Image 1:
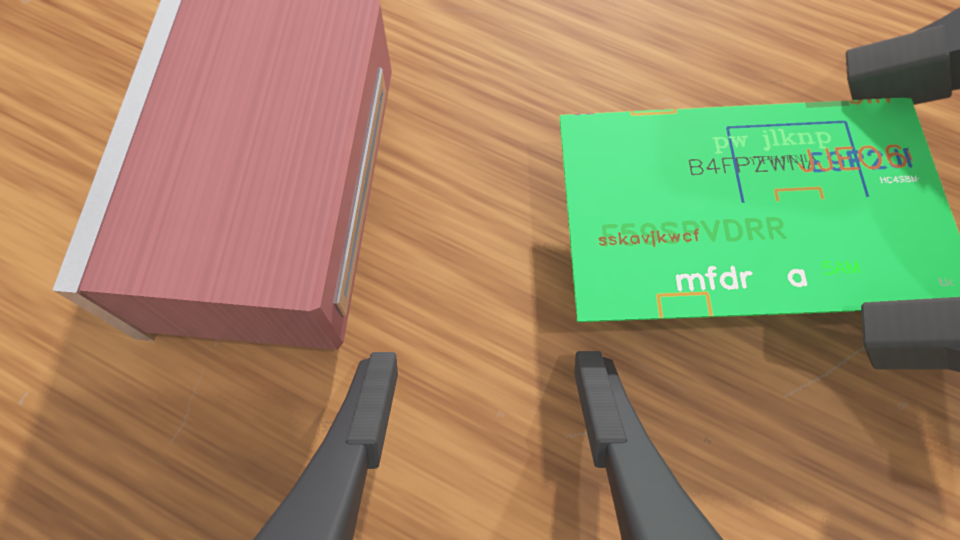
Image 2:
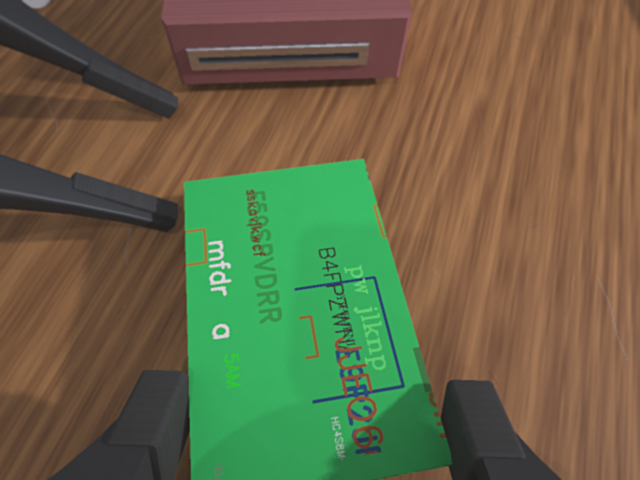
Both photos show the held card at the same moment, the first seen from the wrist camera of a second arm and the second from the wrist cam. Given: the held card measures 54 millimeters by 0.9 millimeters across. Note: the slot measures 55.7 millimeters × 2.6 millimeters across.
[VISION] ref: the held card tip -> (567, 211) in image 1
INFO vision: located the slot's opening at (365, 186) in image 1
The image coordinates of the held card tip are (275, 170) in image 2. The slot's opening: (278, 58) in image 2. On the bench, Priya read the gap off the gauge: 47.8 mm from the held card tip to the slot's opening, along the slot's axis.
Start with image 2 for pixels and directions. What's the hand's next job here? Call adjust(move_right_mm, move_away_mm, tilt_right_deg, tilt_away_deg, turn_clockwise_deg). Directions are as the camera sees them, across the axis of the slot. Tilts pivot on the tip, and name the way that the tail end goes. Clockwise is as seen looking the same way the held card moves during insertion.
adjust(1.7, -0.9, -6, 4, 0)
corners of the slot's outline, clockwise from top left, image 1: (382, 86), (383, 93), (346, 298), (343, 294)
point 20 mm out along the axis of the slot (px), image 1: (449, 193)
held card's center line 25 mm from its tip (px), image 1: (675, 206)
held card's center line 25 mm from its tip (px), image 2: (286, 240)
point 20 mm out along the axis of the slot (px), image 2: (279, 100)
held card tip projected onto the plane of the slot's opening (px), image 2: (273, 60)
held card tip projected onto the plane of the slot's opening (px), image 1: (364, 194)
